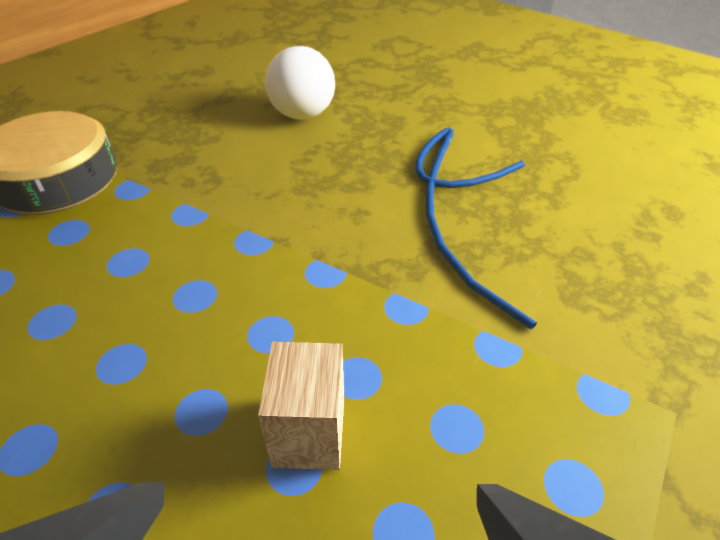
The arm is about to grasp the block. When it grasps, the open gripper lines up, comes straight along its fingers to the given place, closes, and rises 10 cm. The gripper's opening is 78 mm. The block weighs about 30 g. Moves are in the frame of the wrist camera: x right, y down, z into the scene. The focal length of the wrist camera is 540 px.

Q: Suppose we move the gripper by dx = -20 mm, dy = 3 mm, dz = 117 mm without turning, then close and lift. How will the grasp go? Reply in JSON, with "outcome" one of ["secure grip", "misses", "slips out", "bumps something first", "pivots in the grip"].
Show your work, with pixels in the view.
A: Open fingertips: [213, 395] and [380, 396]
Their height above the table: 15 mm
Way in: clear.
The fingers overlap it by 42 mm from their tips.
Width at the pads: 30 mm
Once gripped, the pads press on it head-on.
Weight: about 30 g
Center of mass: [306, 406]
The pads can hold that.
Answer: {"outcome": "secure grip"}
